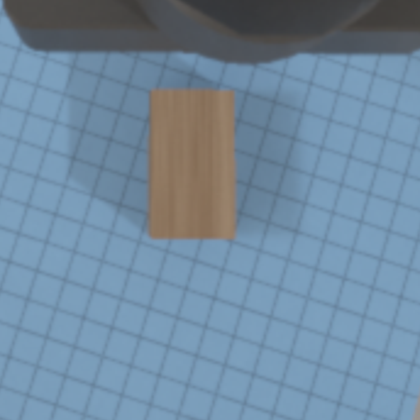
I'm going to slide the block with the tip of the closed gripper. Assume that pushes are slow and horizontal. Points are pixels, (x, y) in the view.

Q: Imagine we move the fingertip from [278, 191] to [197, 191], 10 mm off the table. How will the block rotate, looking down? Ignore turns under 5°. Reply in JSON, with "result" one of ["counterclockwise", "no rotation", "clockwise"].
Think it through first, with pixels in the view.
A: In the view, it goes mostly left.
The center of mass is at [190, 164].
The push's line passes below the center of mass.
Pushing left, below the center of mass, turns it clockwise.
Answer: {"result": "clockwise"}
